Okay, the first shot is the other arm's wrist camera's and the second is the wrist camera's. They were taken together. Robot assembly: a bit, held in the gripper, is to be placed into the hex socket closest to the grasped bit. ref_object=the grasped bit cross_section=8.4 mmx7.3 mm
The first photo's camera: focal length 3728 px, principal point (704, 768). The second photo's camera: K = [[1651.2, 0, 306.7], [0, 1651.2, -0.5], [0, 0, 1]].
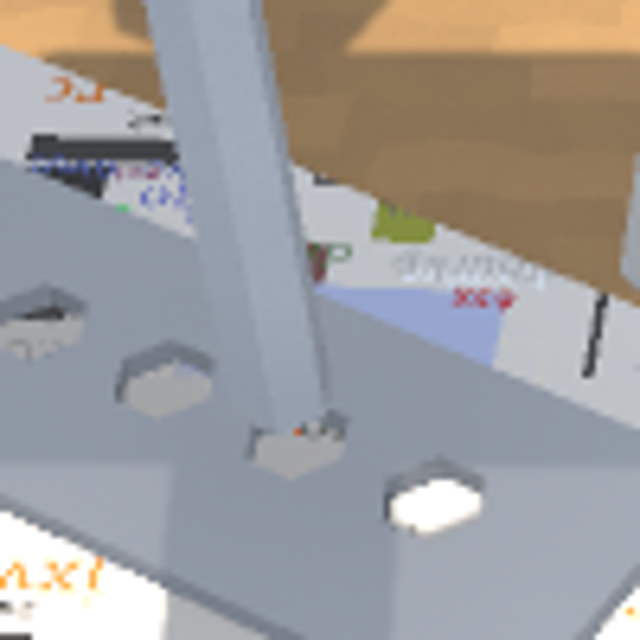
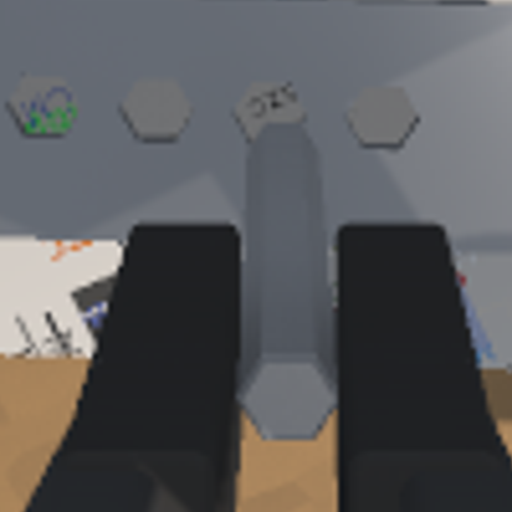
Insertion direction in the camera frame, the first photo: [0.07, 0.62, 0.78]
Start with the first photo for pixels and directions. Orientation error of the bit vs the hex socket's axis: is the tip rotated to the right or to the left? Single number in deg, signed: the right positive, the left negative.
-1
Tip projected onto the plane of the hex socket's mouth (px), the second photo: (283, 133)
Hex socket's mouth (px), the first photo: (297, 438)
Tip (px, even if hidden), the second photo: (283, 151)
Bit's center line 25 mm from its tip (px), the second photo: (284, 222)
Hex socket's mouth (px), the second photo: (269, 114)
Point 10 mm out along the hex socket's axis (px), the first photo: (277, 351)
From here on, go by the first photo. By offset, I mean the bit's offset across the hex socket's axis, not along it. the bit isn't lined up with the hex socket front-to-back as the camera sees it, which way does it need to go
back, away from the camera
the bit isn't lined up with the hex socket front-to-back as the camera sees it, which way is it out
forward, toward the camera
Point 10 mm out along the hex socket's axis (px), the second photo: (267, 138)
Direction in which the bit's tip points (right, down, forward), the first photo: [0.05, 0.61, 0.79]
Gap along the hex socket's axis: 7 mm
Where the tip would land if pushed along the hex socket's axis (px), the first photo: (297, 464)
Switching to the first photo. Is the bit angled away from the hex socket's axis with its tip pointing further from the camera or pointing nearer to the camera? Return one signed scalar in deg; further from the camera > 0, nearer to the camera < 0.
1
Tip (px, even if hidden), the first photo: (283, 402)
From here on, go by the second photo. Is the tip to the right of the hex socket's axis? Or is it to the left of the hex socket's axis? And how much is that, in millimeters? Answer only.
Right, 2 mm
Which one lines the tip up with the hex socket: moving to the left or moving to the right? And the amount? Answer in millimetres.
Left, 2 mm
